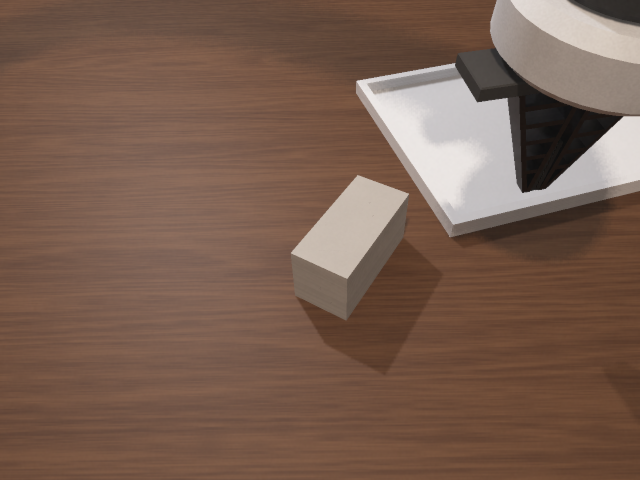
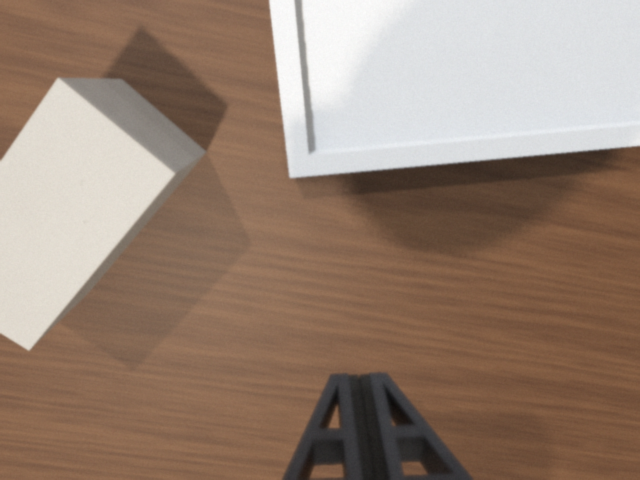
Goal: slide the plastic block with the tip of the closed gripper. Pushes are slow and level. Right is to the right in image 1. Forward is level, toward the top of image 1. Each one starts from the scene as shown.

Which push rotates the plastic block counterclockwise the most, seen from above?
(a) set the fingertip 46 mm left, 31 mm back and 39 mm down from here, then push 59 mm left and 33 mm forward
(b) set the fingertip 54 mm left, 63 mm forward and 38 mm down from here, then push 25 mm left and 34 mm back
(b)

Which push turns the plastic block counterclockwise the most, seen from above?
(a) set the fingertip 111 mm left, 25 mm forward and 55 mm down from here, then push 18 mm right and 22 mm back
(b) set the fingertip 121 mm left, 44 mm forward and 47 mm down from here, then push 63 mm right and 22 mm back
(a)

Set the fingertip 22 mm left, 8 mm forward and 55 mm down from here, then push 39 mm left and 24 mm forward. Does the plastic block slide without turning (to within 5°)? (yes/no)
no

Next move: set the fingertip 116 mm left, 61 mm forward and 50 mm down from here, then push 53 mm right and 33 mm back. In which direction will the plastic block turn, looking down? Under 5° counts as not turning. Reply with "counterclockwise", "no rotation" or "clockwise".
clockwise

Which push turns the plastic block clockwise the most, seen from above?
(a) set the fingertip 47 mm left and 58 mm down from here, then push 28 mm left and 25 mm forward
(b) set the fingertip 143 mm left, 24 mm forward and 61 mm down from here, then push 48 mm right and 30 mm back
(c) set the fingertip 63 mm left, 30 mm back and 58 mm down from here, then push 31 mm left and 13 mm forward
(c)

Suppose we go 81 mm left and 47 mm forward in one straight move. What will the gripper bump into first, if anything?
Nothing

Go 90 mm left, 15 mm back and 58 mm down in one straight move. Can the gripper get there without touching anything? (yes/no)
no

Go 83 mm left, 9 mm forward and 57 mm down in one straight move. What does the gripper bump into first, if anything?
The plastic block
